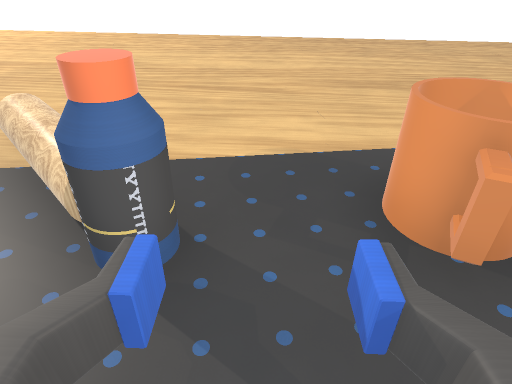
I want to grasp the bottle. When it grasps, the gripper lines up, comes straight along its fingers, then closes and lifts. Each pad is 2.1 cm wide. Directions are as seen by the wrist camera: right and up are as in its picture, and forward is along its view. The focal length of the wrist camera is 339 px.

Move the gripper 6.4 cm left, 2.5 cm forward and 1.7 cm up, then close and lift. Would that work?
No.

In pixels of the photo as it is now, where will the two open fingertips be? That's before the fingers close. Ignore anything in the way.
(25, 208) and (181, 211)
